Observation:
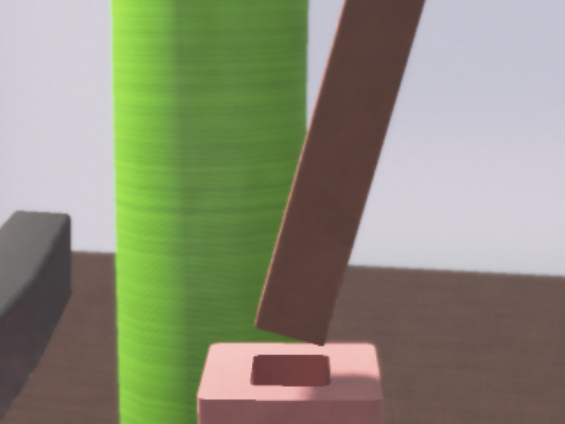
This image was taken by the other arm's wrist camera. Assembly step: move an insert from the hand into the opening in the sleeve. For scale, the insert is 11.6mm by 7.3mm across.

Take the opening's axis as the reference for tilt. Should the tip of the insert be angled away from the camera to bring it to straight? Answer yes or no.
no

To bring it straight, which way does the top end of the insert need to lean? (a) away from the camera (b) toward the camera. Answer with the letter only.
a

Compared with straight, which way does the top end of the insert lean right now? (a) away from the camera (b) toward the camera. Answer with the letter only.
b

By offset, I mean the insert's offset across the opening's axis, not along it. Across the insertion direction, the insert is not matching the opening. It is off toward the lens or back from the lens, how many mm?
Toward the lens, 3.1 mm.

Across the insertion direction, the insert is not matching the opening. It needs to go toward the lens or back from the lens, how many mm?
Back from the lens, 3.1 mm.

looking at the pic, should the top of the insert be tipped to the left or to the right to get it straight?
left

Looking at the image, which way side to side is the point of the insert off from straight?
Left
